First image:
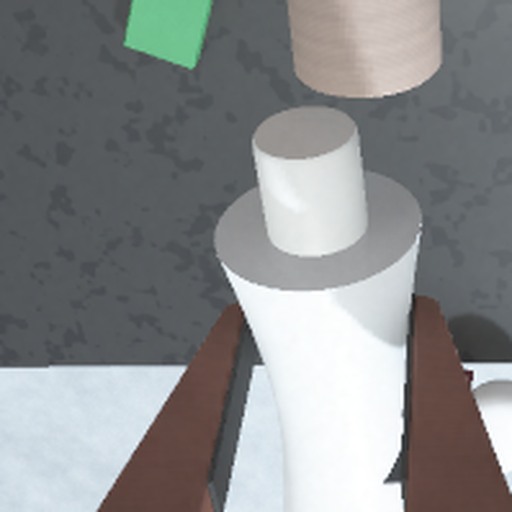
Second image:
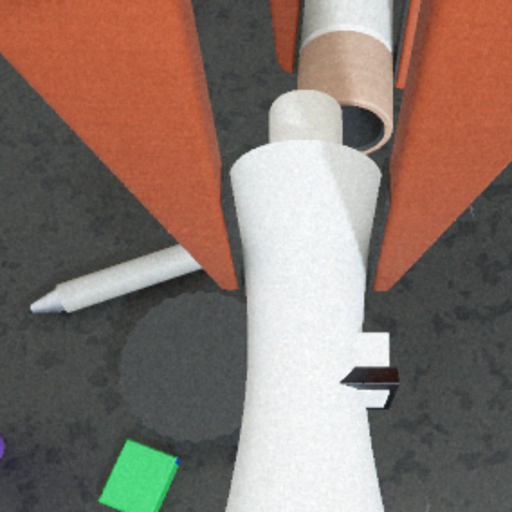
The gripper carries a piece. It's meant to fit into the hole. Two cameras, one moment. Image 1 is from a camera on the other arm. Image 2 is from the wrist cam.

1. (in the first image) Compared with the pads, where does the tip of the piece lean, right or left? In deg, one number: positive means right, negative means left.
0
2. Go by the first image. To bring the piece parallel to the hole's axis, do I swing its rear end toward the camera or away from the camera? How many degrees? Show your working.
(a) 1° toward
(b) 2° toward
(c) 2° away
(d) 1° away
Tip at [304, 131]
50 mm back along its center line: [347, 425]
If it were straight, that would be at [337, 436]
The difference has a component of 8.9 px away from the camera
At about 4.87 px/mm, that's 8.9 / 4.87 = 1.8 mm
Its rear end leans asin(1.8 / 50) = 2° that way, so its tip points toward the camera
Answer: b
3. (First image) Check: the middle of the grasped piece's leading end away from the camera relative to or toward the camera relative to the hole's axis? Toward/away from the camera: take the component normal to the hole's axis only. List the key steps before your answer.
The first image: tip at [304, 131], hole at [368, 65]
The second image: tip at [305, 110], hole at [344, 130]
Let g be the gap along the axis, d the offset away from the first image's camera, and s the offset to the right in the first image
s ≈ -8.6 mm
In the first image it looks 7.5 mm out along the axis: 0.9 g - 0.44 d - 0.01 s = 7.5
In the second image it looks -3.3 mm out along the axis: 0.82 g + 0.56 d + 0.09 s = -3.3
Solving: g = 3.5 mm, d = -9.7 mm
Answer: Toward
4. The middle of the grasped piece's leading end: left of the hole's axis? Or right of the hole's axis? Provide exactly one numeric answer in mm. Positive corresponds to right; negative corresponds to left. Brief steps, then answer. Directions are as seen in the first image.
Tip at [304, 131], hole at [368, 65]
Gap along the axis ≈ 3.5 mm
Pushed straight in, it lands at [301, 106]
Its miss has a component of 70.1 px left
Scale that way ≈ 8.12 px/mm
Offset = 70.1 / 8.12 = 8.6 mm
Answer: -8.6
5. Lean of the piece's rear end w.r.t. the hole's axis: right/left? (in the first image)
Right
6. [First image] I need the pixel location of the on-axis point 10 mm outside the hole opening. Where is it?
[373, 133]
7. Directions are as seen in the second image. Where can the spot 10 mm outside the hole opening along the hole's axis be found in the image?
[343, 176]
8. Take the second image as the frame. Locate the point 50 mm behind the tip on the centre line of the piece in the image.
[305, 379]
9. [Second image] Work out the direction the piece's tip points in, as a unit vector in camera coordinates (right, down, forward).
[0.00, -0.98, 0.21]
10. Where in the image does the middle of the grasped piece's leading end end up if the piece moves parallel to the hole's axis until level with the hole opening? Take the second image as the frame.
[306, 93]
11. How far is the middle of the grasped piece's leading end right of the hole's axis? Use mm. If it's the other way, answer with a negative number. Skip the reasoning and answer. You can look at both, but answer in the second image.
-7.2
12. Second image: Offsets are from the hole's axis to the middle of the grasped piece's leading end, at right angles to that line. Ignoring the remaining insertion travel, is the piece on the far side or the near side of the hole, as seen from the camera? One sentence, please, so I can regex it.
It is on the near side.
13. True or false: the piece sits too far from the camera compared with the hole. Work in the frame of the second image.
False
